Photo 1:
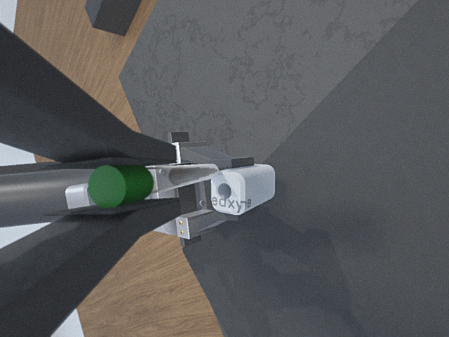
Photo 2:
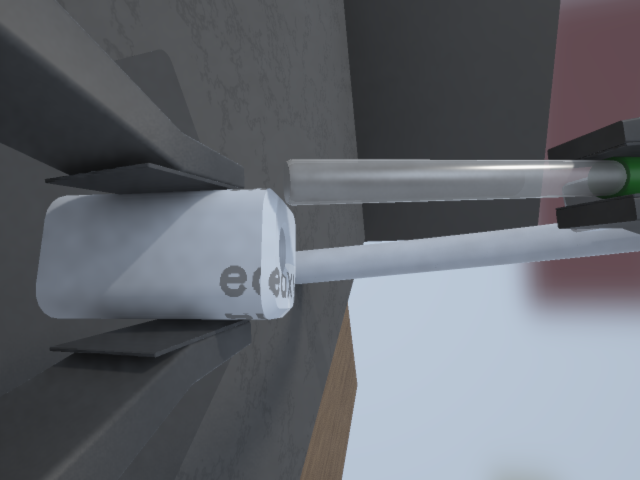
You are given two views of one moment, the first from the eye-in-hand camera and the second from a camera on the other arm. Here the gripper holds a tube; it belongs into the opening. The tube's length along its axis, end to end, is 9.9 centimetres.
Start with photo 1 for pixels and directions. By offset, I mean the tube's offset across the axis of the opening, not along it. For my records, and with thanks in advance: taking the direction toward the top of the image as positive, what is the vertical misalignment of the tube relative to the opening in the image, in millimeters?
+14.3 mm
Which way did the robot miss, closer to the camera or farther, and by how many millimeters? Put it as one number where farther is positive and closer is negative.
+3.4 mm
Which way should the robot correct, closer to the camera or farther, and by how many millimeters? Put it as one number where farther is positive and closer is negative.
-3.4 mm
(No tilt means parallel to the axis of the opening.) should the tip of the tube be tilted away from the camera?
no
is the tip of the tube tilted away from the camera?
yes
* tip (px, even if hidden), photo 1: [212, 171]
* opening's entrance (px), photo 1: [223, 191]
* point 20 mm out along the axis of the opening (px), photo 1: [203, 198]
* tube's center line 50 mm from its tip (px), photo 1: [181, 175]
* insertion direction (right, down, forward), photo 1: [0.56, -0.12, 0.82]
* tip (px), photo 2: [286, 182]
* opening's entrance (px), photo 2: [285, 250]
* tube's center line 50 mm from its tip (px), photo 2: [494, 179]
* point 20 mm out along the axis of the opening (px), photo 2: [378, 248]
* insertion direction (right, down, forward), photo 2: [-0.99, 0.02, 0.11]
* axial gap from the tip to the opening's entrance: 1.6 mm
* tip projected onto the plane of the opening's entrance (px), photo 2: [278, 183]
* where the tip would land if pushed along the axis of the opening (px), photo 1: [213, 170]
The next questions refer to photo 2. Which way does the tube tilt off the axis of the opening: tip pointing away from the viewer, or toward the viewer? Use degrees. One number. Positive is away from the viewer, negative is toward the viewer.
-22
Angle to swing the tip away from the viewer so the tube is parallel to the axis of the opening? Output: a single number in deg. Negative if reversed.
22
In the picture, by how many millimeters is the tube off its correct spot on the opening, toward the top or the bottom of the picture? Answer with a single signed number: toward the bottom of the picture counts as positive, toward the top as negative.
-14.0 mm
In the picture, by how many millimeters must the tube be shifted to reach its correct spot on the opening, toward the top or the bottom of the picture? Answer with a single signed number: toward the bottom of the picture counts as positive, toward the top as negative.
+14.0 mm
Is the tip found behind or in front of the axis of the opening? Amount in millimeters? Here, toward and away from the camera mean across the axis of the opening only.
in front, 4.3 mm
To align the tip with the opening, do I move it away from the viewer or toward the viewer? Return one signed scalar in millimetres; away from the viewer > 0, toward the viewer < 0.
4.3
